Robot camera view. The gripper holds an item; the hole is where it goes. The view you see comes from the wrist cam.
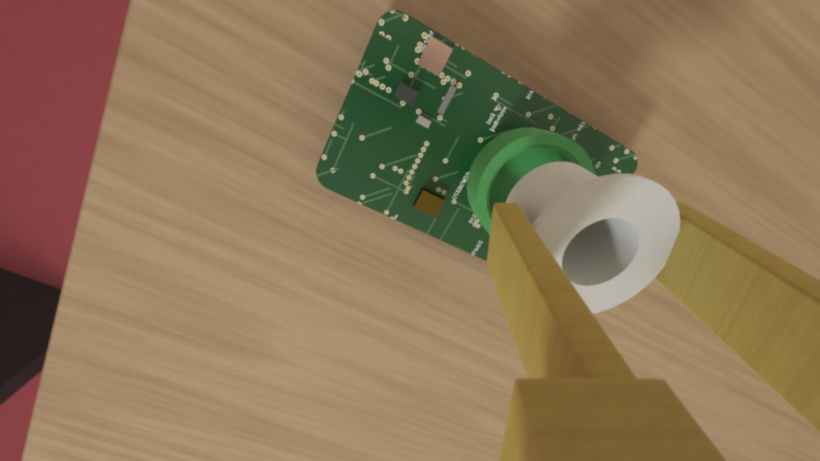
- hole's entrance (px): (536, 195)
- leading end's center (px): (549, 207)
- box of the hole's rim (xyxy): [490, 148, 581, 237]
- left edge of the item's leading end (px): (503, 210)
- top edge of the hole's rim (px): (542, 148)
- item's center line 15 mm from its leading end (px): (574, 230)
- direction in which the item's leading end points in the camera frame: [-0.13, -0.48, 0.87]
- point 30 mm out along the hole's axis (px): (578, 227)
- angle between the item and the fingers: 7°
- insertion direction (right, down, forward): [-0.06, -0.39, 0.92]
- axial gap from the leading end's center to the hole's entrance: 11.3 mm
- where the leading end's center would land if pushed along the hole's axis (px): (535, 197)
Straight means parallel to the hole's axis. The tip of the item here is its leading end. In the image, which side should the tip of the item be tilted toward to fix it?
Right
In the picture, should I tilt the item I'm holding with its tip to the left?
No
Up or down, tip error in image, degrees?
Up 6°
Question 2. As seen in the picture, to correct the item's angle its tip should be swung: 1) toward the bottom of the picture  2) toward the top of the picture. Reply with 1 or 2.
1
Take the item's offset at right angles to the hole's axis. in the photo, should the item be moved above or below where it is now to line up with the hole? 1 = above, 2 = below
1
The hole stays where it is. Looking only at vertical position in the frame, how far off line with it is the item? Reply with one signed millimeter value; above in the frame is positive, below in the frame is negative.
-0.7 mm
